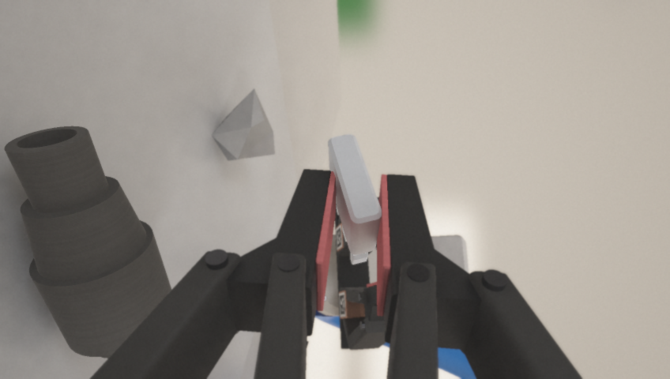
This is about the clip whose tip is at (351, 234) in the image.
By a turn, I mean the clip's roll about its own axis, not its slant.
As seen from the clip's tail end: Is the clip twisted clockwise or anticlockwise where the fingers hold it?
anticlockwise
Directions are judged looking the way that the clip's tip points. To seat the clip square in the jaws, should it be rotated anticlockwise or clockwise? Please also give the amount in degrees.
19.0 degrees clockwise
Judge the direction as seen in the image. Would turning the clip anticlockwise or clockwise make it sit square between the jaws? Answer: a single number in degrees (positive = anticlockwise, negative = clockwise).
-19.0
